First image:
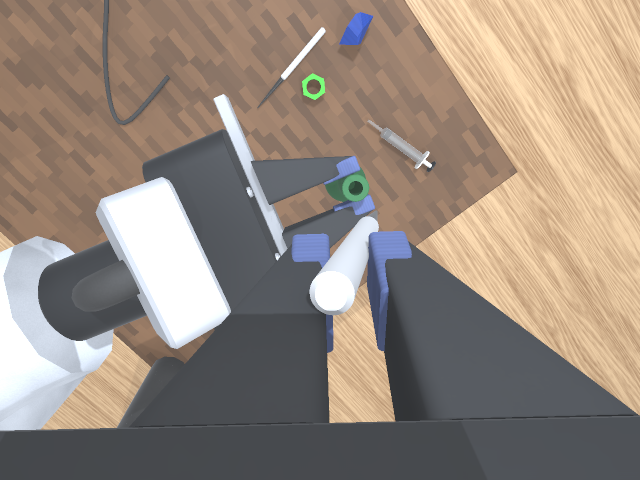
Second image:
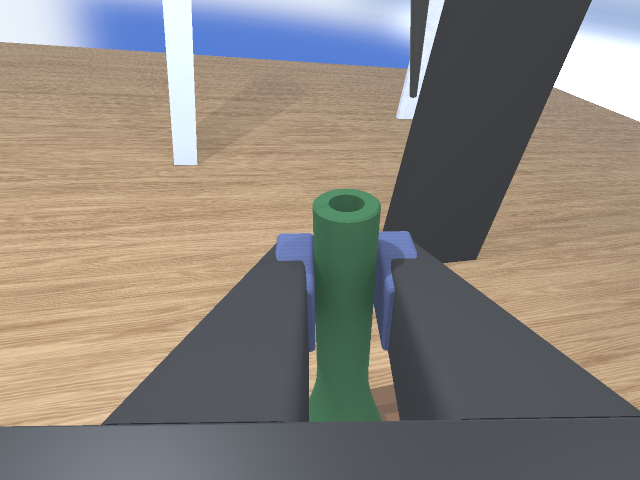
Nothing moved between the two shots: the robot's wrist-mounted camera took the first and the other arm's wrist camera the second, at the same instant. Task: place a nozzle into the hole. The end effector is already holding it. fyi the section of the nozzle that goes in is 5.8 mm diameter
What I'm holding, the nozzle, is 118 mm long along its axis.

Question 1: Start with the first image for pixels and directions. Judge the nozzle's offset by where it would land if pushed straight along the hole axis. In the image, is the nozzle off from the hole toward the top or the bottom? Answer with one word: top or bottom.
bottom
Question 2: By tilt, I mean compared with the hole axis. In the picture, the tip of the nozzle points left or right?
right
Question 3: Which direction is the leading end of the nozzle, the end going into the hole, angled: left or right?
right
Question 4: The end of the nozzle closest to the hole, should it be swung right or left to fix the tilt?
It should be swung left.
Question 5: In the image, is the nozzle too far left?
No
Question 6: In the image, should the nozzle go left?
Yes
